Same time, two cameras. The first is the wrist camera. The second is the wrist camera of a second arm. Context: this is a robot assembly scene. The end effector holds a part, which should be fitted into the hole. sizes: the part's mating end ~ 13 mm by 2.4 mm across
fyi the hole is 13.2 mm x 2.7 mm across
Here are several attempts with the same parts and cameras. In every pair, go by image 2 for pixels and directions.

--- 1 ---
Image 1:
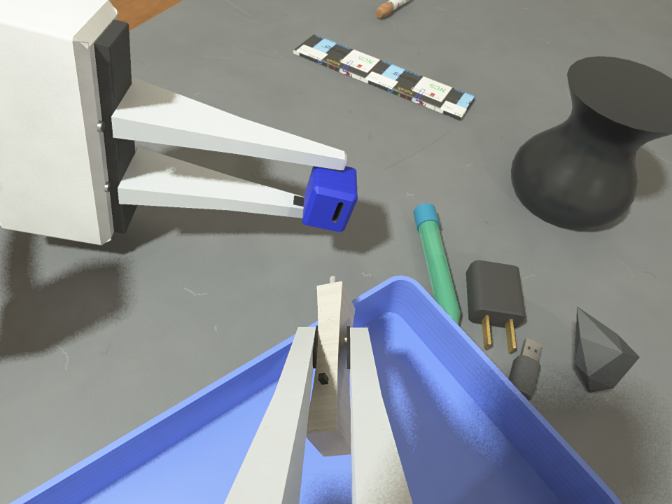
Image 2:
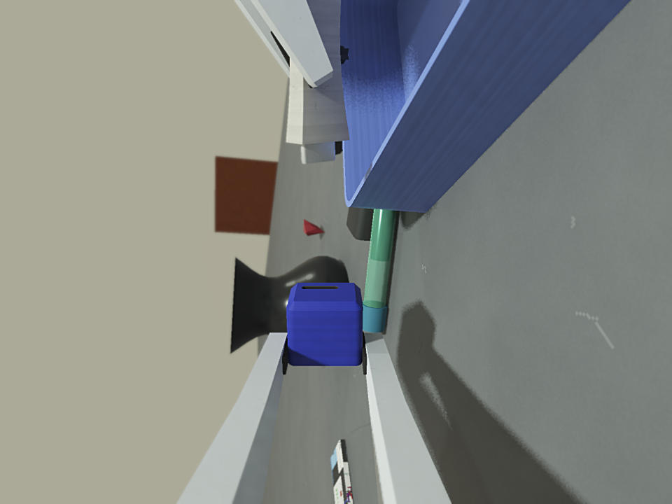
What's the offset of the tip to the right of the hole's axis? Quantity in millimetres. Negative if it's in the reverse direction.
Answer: 0.0

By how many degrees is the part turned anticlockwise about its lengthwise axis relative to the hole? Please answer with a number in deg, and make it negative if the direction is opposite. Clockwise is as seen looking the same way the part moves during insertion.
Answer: 34

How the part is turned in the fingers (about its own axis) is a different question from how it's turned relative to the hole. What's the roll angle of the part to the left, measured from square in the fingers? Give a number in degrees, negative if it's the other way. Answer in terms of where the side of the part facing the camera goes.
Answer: -18

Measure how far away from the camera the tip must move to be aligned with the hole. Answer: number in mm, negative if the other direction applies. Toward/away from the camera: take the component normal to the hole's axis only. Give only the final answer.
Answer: 0.0

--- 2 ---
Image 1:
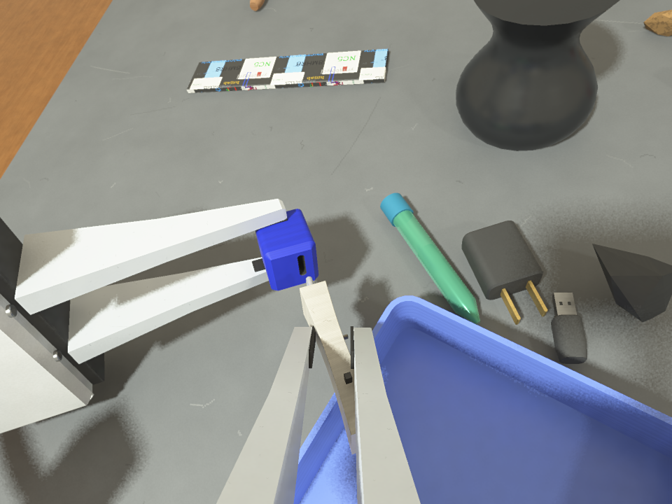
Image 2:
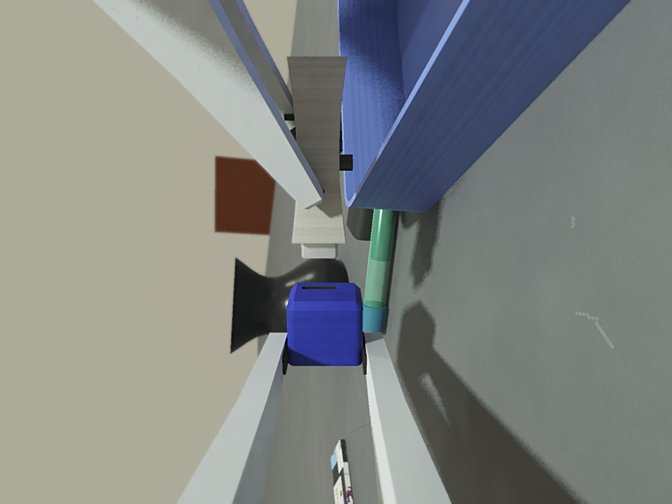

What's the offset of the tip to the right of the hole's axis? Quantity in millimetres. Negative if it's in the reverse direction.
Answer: 0.0

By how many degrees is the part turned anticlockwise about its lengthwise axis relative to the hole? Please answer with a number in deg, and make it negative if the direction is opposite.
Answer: 0

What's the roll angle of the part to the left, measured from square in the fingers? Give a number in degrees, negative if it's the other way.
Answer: -2

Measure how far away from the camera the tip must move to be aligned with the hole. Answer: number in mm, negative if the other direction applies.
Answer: 0.0

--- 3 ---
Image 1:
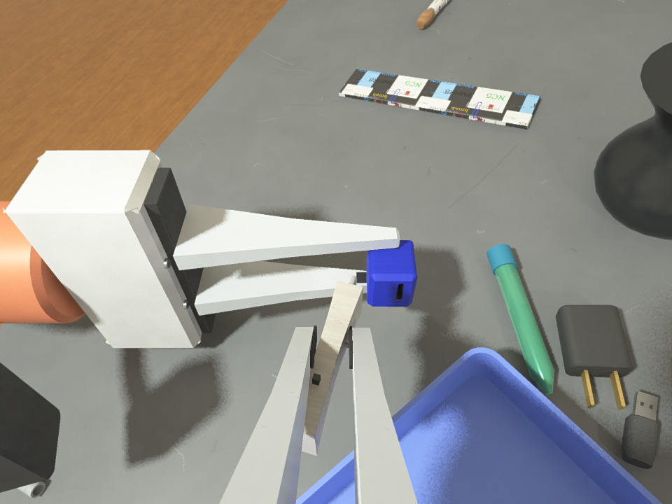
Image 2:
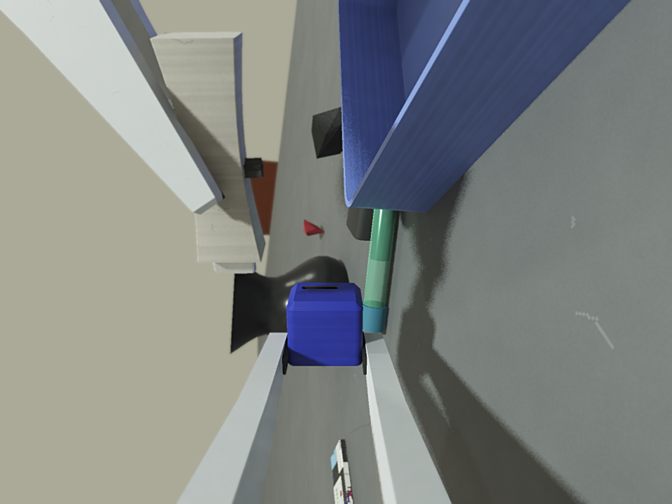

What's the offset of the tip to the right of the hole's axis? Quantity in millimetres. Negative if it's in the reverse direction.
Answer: -27.9

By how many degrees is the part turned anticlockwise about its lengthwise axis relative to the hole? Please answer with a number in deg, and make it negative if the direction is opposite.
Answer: 0

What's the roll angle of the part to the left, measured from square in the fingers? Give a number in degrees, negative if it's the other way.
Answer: 0

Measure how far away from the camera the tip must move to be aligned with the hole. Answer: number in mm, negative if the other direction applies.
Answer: 19.4

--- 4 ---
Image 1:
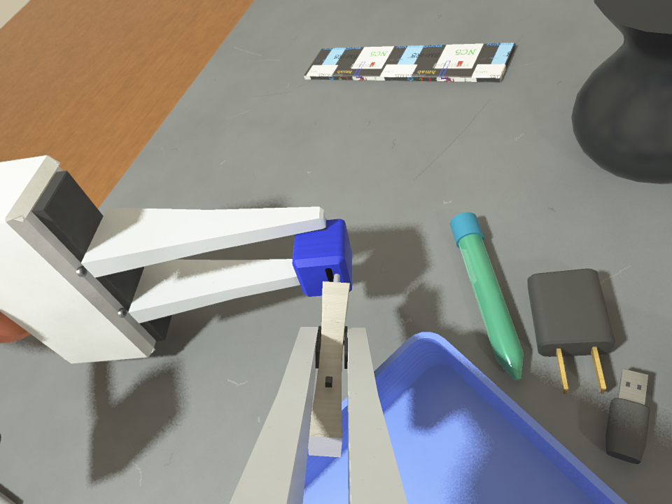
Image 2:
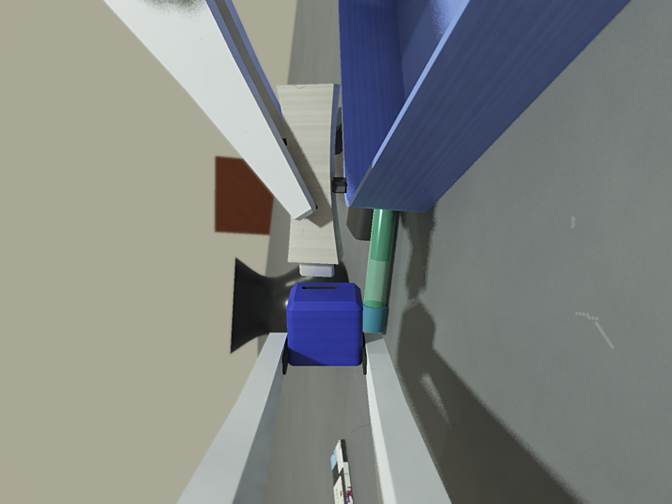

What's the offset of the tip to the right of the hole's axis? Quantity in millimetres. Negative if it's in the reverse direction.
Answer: -1.0

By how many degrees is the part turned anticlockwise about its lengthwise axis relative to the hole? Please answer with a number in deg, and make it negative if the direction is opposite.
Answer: -11

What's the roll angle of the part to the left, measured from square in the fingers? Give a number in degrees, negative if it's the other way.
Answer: 2

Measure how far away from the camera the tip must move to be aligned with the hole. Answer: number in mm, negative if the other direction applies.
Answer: -2.9
